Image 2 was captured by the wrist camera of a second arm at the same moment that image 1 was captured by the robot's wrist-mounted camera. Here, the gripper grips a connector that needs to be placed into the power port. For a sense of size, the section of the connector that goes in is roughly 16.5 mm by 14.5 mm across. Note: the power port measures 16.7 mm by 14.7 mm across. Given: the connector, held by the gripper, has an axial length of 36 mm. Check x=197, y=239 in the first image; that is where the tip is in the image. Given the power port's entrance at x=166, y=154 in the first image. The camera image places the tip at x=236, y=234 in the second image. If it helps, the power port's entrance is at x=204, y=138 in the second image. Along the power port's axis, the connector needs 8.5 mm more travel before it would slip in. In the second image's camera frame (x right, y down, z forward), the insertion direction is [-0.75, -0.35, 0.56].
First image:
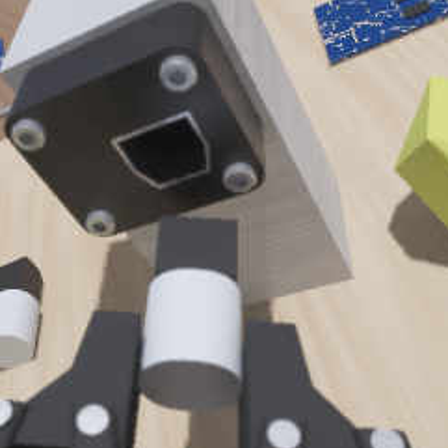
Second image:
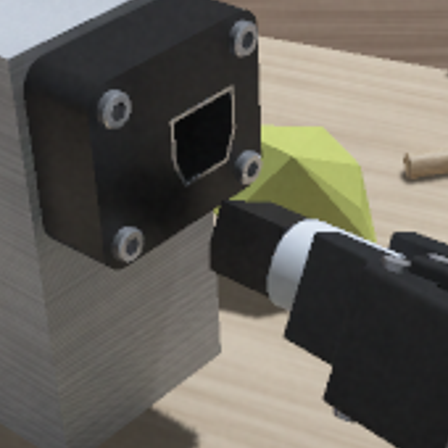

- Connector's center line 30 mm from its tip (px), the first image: x=191, y=357
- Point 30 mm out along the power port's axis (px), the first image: x=154, y=261
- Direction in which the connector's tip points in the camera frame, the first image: [0.09, -0.69, 0.72]
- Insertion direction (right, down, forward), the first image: [0.09, -0.69, 0.72]
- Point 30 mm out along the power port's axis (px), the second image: x=326, y=187
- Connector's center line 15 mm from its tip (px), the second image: x=294, y=261
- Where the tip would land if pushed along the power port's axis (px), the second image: x=204, y=220
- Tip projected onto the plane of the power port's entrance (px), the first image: x=198, y=212
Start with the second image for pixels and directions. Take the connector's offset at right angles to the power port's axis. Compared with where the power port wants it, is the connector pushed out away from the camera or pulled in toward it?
Pushed out
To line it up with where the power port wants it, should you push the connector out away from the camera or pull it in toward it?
Pull in
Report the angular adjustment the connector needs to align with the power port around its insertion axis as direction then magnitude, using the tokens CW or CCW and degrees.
CCW 28
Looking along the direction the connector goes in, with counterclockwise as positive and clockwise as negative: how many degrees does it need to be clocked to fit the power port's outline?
28°
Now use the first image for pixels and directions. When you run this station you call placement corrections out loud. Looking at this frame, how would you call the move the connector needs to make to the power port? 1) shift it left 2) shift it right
1
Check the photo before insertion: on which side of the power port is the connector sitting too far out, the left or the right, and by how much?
The right, 8 mm
